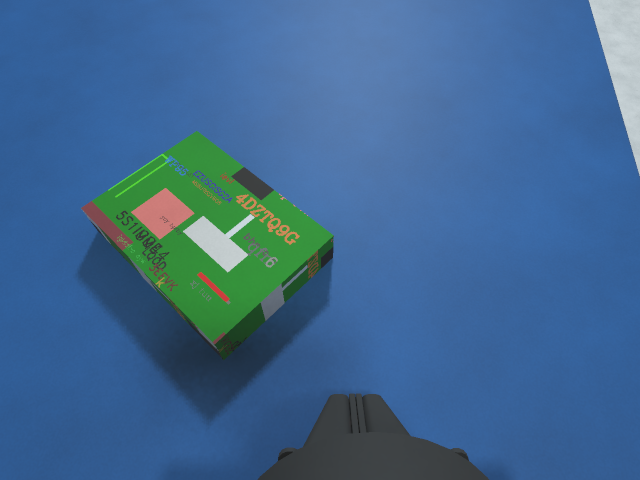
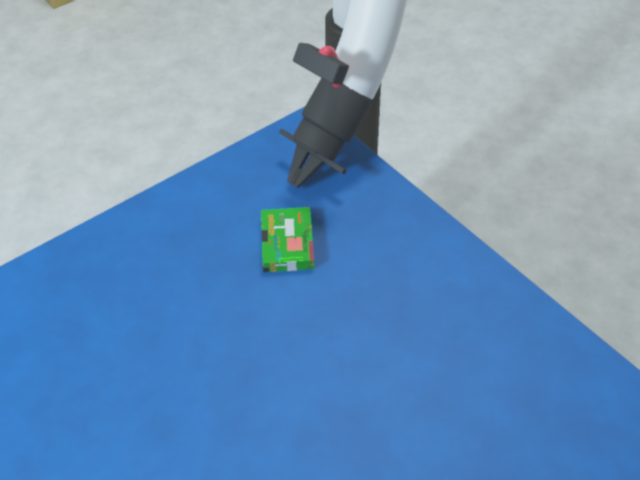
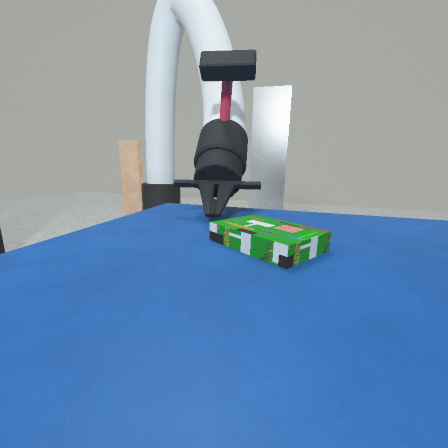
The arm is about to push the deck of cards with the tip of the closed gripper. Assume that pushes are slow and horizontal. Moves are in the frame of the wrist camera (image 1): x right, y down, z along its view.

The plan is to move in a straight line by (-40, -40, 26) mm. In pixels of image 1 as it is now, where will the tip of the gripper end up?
(244, 274)

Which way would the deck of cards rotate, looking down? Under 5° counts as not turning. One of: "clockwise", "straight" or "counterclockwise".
straight
